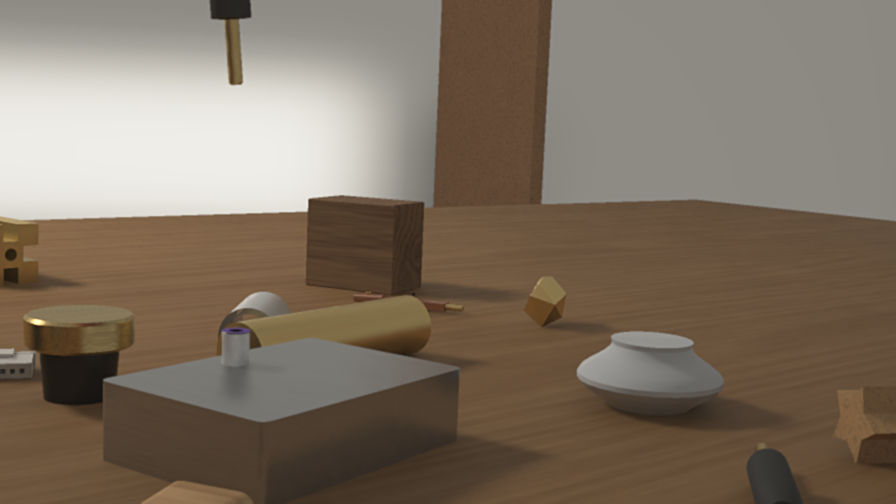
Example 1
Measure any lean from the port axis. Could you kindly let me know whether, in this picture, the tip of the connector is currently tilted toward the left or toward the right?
The tip is tilted toward the right.

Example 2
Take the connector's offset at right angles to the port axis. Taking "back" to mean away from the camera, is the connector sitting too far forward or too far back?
too far forward

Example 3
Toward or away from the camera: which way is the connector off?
Toward the camera

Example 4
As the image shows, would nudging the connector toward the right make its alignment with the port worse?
No
